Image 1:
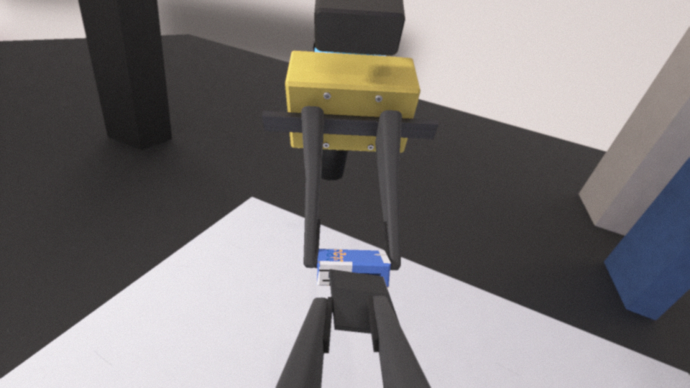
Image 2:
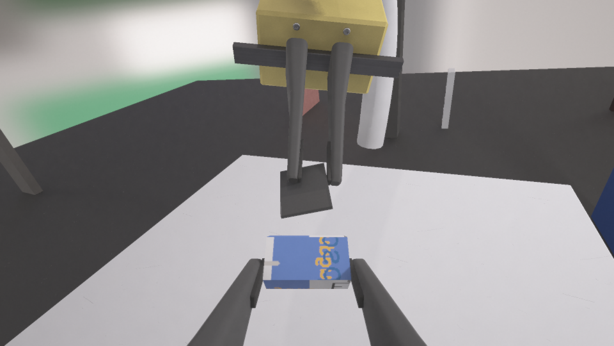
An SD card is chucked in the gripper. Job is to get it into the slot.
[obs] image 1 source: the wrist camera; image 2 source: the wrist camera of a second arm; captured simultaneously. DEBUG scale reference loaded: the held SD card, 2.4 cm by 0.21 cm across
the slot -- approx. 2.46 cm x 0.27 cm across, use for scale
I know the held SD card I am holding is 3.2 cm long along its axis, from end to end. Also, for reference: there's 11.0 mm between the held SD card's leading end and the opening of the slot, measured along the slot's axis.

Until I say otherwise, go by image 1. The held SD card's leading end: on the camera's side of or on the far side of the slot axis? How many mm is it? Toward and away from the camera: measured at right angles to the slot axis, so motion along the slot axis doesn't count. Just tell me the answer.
camera's side, 5.1 mm

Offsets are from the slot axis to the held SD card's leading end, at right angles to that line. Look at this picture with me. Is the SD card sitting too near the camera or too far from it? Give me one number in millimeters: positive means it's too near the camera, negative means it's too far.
+5.1 mm

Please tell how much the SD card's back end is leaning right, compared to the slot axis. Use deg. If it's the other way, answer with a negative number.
1

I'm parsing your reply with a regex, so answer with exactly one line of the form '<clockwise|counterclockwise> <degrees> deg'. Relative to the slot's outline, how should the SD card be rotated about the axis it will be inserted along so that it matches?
counterclockwise 10 deg

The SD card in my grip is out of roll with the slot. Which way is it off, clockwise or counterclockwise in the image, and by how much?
Clockwise, by 10°.

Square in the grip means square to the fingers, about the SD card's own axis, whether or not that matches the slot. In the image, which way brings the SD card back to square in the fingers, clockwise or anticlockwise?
anticlockwise

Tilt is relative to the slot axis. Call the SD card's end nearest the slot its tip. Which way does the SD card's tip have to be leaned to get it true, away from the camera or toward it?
Away
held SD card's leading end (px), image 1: (356, 274)
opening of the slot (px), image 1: (354, 275)
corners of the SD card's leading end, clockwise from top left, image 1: (329, 268), (383, 276), (382, 280), (328, 272)
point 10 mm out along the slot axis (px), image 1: (356, 284)
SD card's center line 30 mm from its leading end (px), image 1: (368, 327)
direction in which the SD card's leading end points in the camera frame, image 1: [-0.10, -0.38, 0.92]
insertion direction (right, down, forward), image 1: [-0.04, -0.16, 0.99]
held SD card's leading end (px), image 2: (306, 212)
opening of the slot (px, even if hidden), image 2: (306, 240)
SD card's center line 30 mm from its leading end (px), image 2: (302, 170)
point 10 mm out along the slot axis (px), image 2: (306, 220)
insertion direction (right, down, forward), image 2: [0.00, 0.80, -0.60]
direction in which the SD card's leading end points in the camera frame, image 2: [0.08, 0.64, -0.77]
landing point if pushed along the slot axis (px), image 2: (306, 235)
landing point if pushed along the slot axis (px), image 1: (354, 264)
